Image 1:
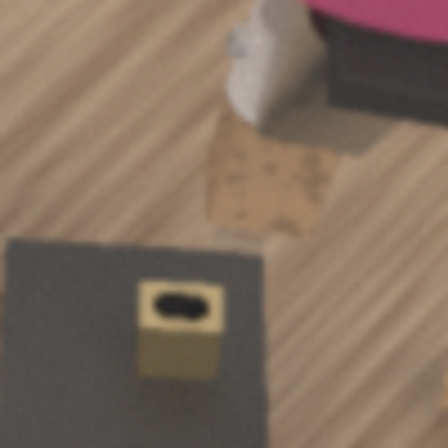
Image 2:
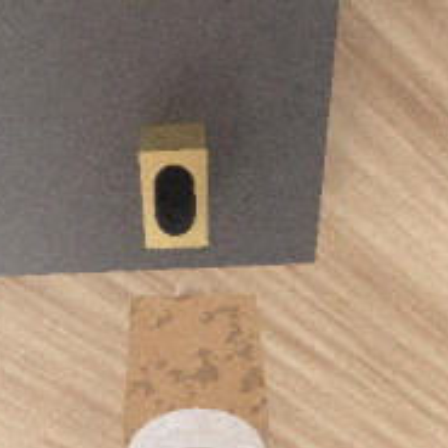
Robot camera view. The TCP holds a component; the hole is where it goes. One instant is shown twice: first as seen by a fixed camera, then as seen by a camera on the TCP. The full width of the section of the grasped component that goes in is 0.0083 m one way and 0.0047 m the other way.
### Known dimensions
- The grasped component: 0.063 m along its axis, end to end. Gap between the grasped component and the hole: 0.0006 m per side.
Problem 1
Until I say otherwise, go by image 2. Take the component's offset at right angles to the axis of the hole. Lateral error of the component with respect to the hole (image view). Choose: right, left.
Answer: Right
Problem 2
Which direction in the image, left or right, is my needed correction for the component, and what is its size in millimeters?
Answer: Left, 2.4 mm
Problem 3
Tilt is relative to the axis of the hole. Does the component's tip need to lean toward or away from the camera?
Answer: It needs to lean away from the camera.
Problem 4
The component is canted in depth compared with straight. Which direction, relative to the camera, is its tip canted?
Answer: Toward the camera
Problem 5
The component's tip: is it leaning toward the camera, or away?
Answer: toward
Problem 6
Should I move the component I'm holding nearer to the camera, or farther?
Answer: I should move it nearer.
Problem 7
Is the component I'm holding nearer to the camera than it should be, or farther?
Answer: It's farther than it should be.
